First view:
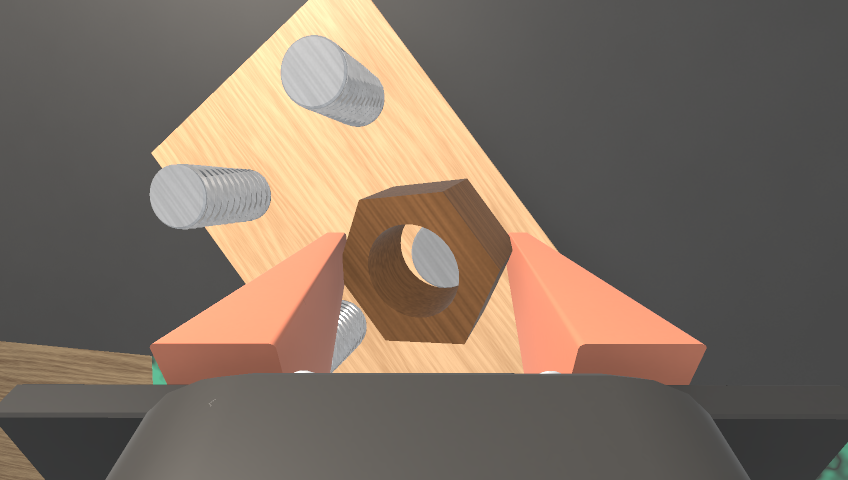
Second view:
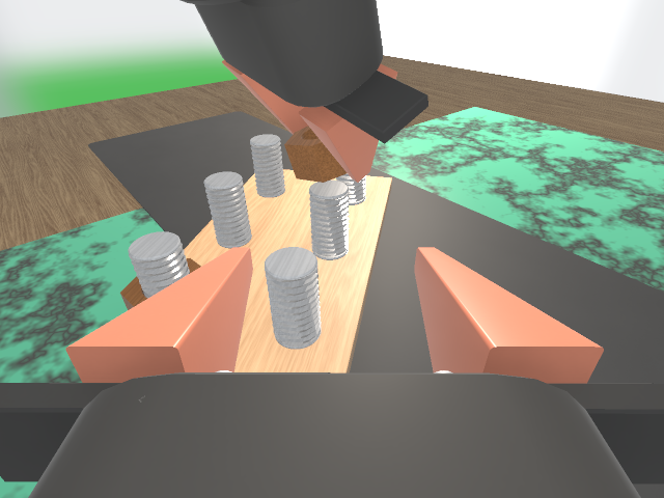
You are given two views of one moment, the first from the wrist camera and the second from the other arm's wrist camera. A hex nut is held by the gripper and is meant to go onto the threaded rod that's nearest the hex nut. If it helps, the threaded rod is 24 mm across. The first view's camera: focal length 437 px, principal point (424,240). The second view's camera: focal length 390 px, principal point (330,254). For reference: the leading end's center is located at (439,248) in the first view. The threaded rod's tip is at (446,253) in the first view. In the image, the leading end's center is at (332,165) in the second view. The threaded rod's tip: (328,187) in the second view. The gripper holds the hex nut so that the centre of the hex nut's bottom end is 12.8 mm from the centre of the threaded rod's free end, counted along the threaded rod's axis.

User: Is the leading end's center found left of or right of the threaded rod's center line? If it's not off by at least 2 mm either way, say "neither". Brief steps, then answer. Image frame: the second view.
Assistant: Leading end at (332,165), threaded rod at (328,187)
Gap along the axis ≈ 12.8 mm
Pushed straight on, it lands at (333,186)
Its miss has a component of 4.3 px right
Scale that way ≈ 1.71 px/mm
Offset = 4.3 / 1.71 = 2.5 mm
So: right
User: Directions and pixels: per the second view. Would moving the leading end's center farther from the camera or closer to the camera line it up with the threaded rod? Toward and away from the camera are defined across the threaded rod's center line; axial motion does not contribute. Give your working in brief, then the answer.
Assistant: Leading end at (332,165), threaded rod at (328,187)
Gap along the axis ≈ 12.8 mm
Pushed straight on, it lands at (333,186)
Its miss has a component of 1.8 px farther from the camera
Scale that way ≈ 0.76 px/mm
Offset = 1.8 / 0.76 = 2.4 mm
So: closer
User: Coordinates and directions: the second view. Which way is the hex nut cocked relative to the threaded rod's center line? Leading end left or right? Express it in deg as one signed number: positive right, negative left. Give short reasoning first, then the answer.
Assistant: Leading end at (332,165)
10 mm back along its center line: (328,148)
If it were straight, that would be at (332,148)
The difference has a component of 4.5 px left
At about 1.81 px/mm, that's 4.5 / 1.81 = 2.5 mm
Its tail end leans asin(2.5 / 10) = 14° that way, so its leading end points right
So: 14
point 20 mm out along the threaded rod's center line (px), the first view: (436,264)
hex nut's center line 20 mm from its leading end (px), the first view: (412,271)
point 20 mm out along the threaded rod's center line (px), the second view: (328,154)
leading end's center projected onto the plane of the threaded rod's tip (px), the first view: (445,242)
